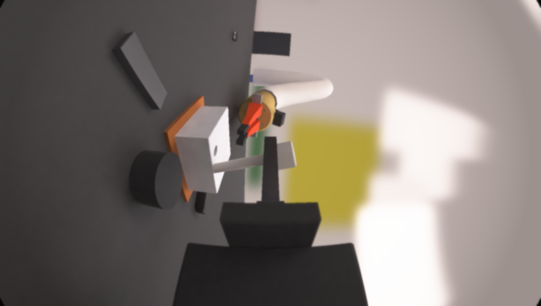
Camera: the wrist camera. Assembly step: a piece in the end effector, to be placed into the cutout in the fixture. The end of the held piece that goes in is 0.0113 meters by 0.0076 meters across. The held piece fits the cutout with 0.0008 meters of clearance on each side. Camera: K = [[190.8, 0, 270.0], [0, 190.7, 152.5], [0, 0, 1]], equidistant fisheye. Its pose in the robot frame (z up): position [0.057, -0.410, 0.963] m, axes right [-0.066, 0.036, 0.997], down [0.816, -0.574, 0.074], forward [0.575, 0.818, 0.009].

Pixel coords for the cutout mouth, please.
(215, 150)
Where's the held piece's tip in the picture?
(214, 168)
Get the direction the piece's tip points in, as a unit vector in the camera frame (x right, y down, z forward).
[-0.97, 0.19, 0.14]
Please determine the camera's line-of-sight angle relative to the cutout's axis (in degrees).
74
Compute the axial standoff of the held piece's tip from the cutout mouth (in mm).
1.3
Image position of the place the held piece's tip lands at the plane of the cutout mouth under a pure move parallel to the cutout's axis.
(213, 168)
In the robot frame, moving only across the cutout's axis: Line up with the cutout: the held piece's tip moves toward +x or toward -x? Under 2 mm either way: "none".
-x
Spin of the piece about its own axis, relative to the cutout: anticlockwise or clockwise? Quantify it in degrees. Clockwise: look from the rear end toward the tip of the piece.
Can't tell exactly from this view: somewhere between 30° clockwise and 7° anticlockwise. I'd look again from closer, or from another side.
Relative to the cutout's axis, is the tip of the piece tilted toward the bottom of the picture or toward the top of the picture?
Down
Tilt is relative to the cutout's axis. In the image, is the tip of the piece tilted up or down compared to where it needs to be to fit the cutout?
down
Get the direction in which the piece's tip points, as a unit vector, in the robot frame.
[0.29, -0.03, -0.96]
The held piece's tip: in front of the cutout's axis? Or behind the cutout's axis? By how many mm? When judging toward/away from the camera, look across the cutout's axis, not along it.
Unclear from this view: somewhere between 14.0 mm in front and 0.0 mm. I'd look again from closer, or from another side.
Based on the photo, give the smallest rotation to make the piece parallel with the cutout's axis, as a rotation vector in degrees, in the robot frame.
[2, 17, 0]
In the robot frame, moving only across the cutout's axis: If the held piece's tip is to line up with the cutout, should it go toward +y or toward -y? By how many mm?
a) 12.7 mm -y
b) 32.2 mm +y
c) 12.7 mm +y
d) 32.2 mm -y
c
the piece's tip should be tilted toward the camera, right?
yes
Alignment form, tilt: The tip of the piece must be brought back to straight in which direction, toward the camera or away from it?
The tip must be brought back 10° toward the camera.
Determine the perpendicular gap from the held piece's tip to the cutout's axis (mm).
16.4
